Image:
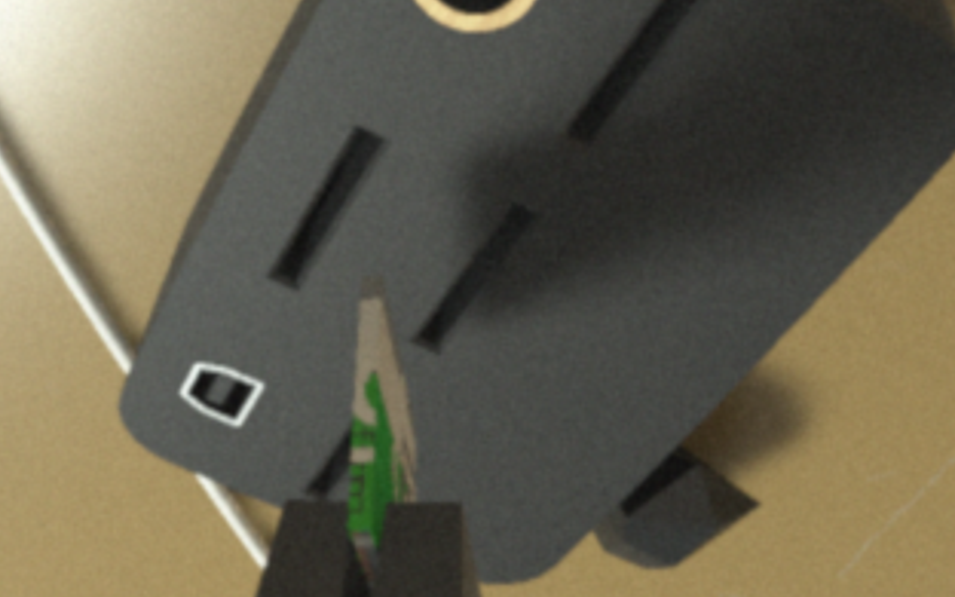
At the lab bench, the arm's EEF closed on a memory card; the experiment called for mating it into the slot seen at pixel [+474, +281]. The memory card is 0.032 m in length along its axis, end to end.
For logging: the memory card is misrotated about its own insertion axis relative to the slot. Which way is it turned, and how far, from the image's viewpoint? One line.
counterclockwise 33.9 degrees
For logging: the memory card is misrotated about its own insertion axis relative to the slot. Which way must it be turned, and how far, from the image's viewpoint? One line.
clockwise 33.9 degrees
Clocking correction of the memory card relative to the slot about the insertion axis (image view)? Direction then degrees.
CW 33.9 deg
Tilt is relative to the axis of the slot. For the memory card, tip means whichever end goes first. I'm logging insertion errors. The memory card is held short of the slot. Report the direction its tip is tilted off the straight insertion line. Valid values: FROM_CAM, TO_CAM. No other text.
TO_CAM
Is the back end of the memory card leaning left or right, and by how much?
Right, 6.2°
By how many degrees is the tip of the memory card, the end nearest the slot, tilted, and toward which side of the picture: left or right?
6.2° to the left
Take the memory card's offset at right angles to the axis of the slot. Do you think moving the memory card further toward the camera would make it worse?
No
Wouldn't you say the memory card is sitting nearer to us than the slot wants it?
No
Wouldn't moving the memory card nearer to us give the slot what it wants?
Yes
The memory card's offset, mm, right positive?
-8.2 mm
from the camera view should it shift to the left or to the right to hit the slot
to the right
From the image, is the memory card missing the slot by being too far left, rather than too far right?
Yes
